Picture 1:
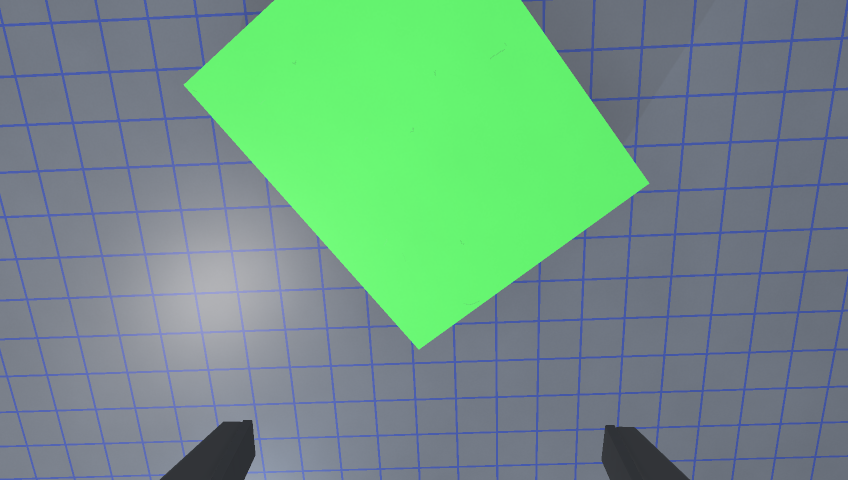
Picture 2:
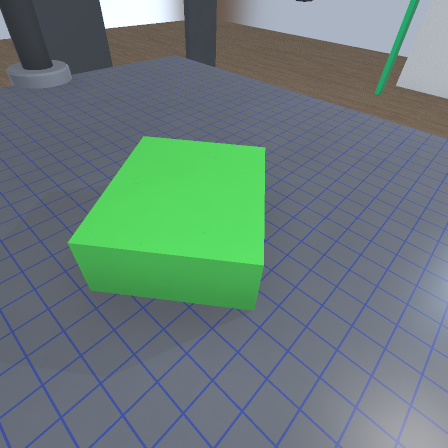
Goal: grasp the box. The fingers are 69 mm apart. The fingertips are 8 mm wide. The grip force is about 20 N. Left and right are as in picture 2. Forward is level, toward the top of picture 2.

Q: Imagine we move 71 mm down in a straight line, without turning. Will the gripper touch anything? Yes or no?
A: No
